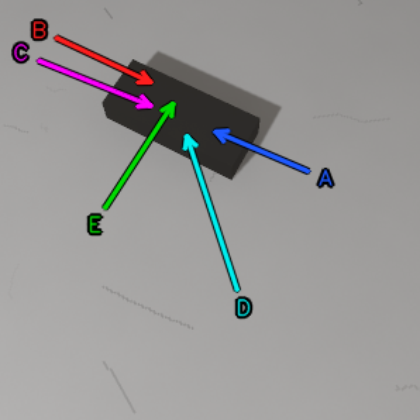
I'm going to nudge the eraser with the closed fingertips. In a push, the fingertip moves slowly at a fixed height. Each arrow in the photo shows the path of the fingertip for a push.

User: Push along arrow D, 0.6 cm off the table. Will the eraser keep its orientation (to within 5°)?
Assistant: No.
